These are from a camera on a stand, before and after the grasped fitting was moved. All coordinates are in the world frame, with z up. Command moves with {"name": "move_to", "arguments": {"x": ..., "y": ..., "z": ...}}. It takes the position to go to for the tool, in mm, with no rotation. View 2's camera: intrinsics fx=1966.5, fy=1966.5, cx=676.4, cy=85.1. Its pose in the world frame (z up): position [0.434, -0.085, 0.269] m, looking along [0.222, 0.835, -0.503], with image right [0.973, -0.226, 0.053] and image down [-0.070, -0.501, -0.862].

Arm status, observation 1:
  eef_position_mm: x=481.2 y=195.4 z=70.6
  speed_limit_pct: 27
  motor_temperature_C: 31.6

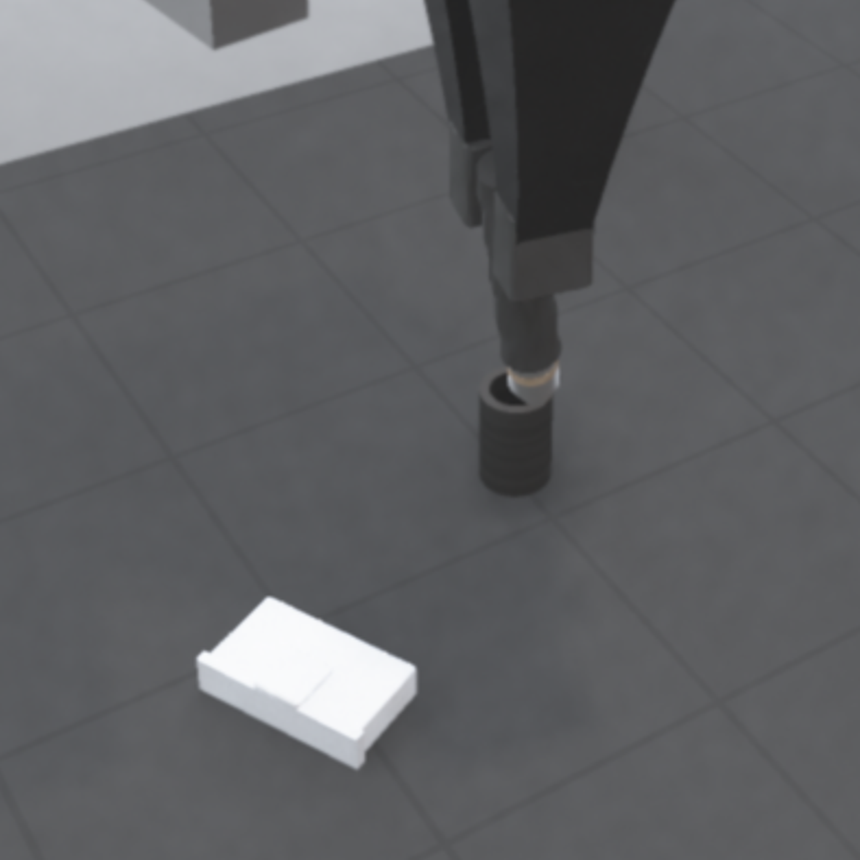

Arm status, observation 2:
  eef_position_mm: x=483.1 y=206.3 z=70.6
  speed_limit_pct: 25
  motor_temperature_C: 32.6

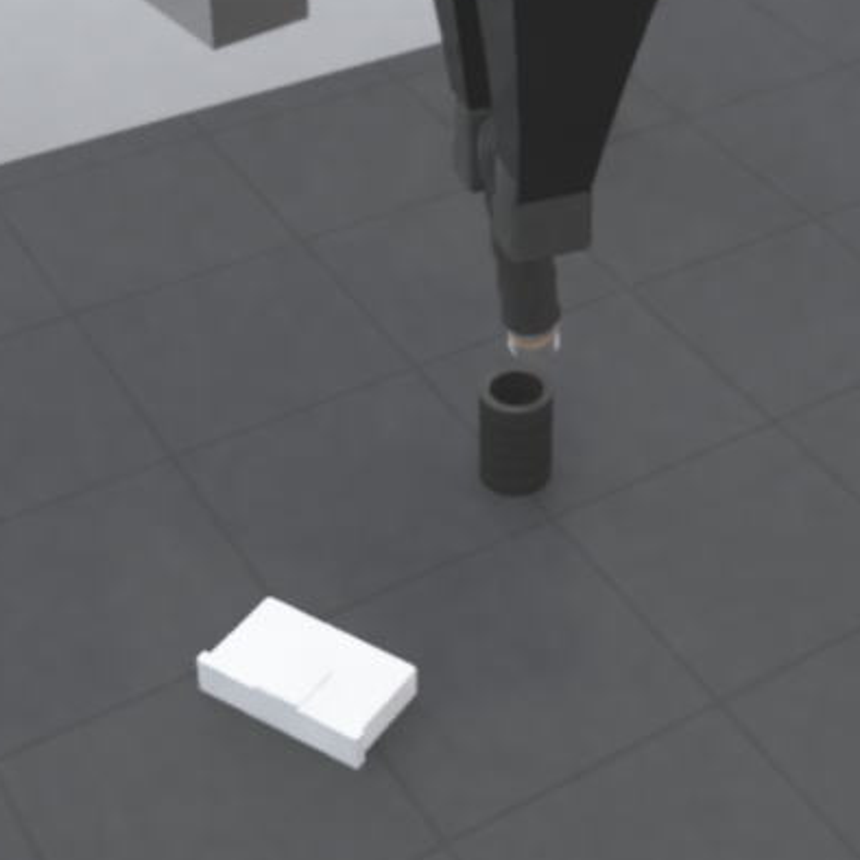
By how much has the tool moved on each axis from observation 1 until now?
x=1.9 y=10.9 z=0.0
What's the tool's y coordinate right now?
206.3 mm
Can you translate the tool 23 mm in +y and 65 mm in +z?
{"name": "move_to", "arguments": {"x": 483.1, "y": 229.3, "z": 135.6}}
